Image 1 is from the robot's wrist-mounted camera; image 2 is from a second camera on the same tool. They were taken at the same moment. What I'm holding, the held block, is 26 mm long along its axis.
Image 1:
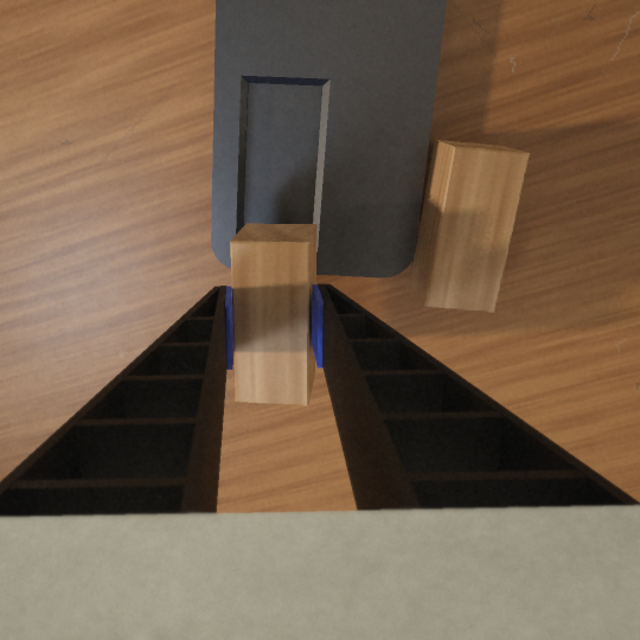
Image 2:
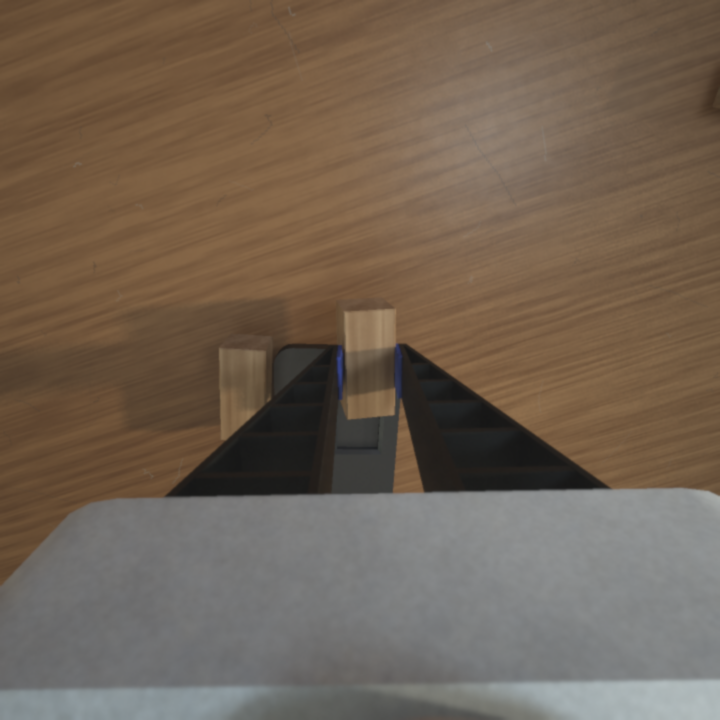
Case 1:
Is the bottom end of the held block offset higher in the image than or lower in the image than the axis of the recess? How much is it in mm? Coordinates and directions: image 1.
lower, 38 mm
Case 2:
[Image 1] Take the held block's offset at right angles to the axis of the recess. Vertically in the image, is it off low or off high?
Low
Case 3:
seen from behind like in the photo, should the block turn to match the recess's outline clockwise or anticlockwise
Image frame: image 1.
clockwise
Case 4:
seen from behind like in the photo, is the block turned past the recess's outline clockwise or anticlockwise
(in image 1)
anticlockwise
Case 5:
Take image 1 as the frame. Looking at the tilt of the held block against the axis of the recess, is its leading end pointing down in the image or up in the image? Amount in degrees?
0°
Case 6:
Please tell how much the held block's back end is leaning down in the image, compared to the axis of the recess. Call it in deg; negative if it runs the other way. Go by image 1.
0
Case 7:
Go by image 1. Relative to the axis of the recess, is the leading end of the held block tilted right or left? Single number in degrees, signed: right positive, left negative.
+7
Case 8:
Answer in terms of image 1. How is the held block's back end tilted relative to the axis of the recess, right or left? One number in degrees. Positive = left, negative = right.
+7
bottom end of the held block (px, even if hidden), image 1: (282, 299)
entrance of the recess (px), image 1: (280, 167)
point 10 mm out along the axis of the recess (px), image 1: (280, 171)
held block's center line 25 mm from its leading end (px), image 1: (270, 326)
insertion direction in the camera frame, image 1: [0.05, -0.33, 0.94]
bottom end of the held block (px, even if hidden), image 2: (359, 348)
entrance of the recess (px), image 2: (359, 410)
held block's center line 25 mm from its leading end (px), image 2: (370, 365)
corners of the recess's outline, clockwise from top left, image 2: (339, 367), (383, 367), (378, 451), (337, 451)
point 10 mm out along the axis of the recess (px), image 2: (360, 419)
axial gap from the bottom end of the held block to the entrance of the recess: 13 mm
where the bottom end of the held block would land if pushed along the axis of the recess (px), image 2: (357, 340)
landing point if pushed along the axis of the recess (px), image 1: (282, 286)
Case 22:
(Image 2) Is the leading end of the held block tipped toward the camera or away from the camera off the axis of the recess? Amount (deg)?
toward, 1°
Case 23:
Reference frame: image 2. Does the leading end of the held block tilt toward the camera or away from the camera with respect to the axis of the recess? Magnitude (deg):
toward, 1°
